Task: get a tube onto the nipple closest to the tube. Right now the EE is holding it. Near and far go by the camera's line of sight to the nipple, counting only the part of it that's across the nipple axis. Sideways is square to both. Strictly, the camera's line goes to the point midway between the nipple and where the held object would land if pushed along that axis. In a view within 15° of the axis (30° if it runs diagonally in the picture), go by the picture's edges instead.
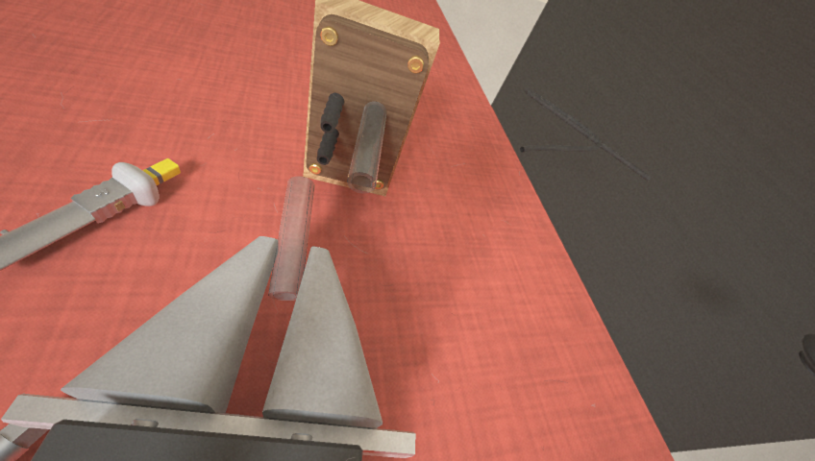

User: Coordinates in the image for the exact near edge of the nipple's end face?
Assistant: [324, 155]
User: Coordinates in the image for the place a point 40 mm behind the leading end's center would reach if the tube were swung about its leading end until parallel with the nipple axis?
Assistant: [273, 262]
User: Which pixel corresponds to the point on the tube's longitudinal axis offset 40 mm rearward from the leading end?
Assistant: [288, 271]
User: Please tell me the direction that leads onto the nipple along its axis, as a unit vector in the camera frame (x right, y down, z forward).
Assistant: [0.04, -0.78, 0.63]
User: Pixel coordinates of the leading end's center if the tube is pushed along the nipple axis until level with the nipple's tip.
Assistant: [311, 156]
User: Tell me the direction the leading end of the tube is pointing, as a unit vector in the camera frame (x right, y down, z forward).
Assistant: [-0.03, -0.88, 0.48]
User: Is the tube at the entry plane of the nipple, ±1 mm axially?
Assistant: no
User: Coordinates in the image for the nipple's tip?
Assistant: [323, 160]
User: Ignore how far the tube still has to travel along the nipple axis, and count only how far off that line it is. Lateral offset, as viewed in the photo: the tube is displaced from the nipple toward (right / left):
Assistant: Left
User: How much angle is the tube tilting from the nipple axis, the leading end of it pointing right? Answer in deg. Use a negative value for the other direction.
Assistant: -8
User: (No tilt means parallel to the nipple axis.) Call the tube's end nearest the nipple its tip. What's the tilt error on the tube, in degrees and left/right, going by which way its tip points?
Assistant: 8° left
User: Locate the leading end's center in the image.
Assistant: [301, 183]
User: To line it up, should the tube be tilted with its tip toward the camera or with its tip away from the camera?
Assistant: Tilt it 7° with its tip away from the camera.
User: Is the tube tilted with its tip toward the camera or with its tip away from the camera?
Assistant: It's tilted 7° with its tip toward the camera.
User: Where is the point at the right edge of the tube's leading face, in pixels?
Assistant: [314, 186]
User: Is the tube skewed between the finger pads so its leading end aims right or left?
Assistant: left
